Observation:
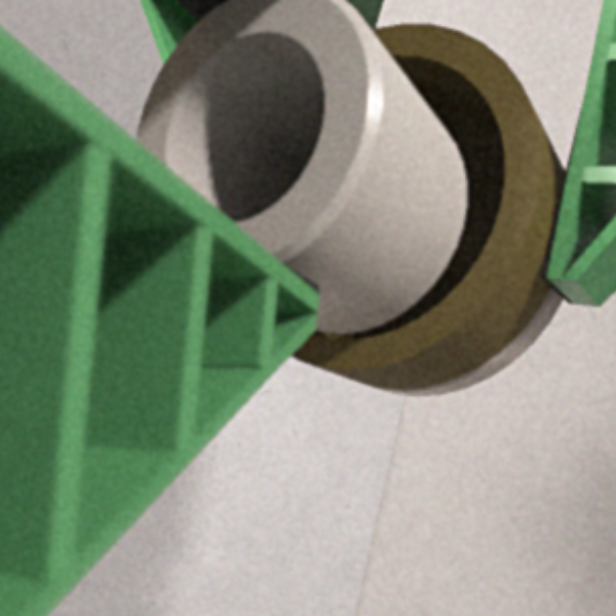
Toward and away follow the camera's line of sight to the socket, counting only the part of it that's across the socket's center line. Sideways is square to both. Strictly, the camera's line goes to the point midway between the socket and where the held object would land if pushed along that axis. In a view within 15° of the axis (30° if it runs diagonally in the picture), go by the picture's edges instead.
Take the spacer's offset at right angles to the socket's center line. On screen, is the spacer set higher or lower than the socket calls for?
lower
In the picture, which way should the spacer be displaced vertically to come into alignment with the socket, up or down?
Up
